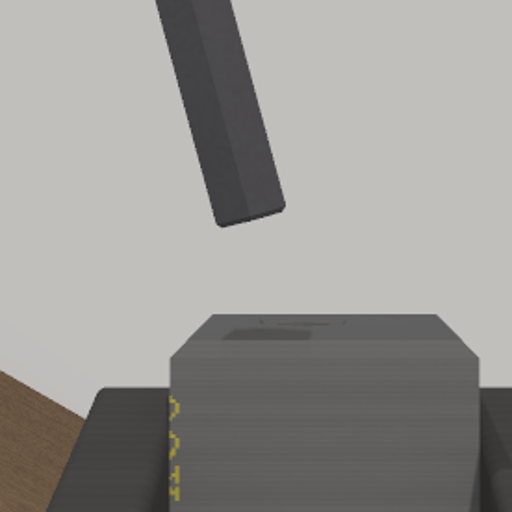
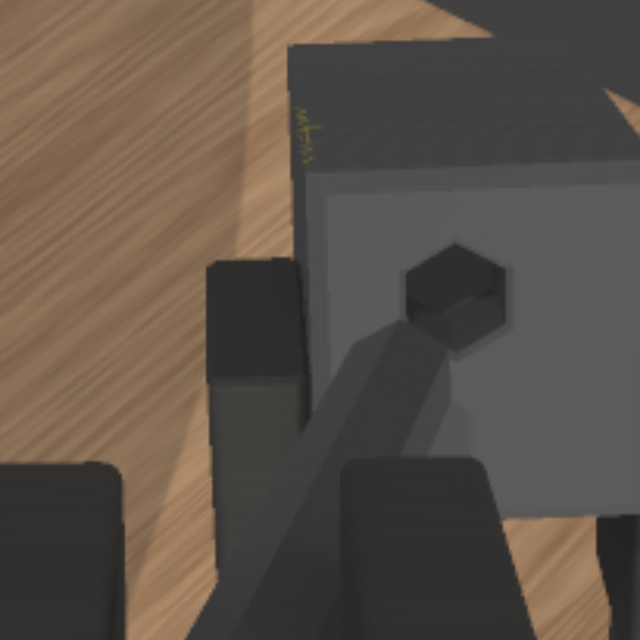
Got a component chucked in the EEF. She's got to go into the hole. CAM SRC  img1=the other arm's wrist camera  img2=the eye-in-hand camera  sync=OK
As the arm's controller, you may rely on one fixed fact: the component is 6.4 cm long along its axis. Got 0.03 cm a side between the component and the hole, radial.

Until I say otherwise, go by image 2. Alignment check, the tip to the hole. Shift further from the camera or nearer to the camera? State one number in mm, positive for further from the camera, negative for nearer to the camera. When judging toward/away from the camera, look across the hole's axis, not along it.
-0.5

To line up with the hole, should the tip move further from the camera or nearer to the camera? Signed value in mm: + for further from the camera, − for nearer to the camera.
-0.5

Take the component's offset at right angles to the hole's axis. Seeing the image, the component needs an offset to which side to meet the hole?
The right

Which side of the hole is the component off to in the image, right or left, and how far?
Left, 5.3 mm

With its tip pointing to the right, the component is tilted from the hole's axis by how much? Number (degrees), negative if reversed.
15

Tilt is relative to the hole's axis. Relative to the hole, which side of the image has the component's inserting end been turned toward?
Right
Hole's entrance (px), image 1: [303, 321]
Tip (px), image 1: [252, 219]
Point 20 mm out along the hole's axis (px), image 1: [303, 127]
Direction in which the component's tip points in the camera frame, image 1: [0.26, 0.97, 0.03]
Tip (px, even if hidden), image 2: [403, 369]
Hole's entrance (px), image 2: [456, 300]
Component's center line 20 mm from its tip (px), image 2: [347, 481]
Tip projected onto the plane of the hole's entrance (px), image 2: [392, 324]
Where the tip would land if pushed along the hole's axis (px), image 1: [252, 323]

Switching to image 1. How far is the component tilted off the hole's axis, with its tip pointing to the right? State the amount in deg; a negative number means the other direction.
15
